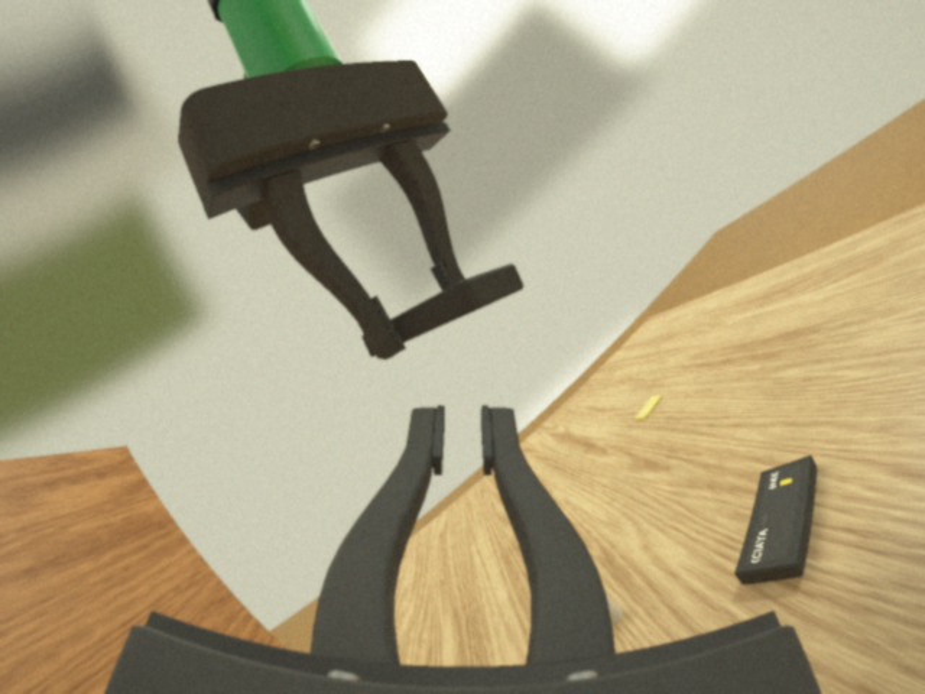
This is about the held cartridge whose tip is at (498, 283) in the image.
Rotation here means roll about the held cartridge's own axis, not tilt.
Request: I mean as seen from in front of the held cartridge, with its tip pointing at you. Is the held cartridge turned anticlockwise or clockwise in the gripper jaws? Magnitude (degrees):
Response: Clockwise, 7 deg
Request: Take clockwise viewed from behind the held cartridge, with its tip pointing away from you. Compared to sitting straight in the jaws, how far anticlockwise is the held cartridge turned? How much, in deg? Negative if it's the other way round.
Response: +7
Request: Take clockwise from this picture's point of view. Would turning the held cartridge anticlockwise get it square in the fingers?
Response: Yes
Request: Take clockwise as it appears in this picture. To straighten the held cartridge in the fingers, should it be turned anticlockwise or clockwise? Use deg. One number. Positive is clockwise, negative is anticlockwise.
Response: -7
